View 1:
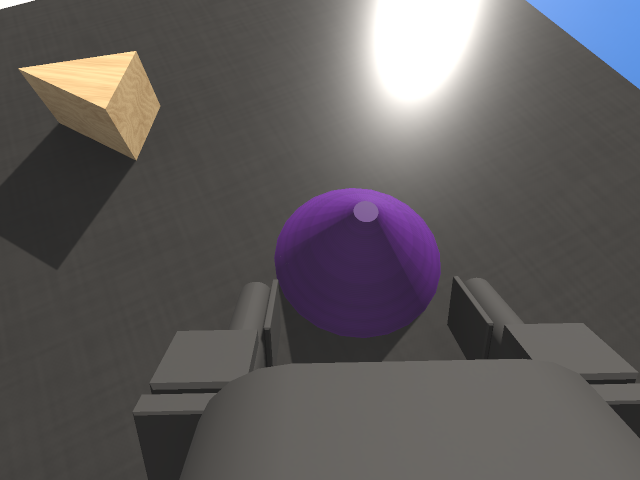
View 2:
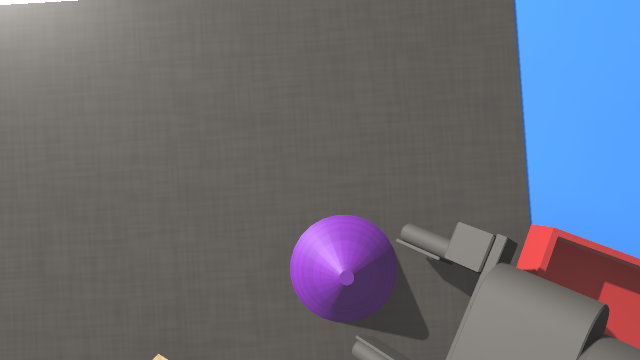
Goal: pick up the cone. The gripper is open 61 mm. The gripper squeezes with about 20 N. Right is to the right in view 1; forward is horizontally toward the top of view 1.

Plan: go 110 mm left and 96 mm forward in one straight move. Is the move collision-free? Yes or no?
No
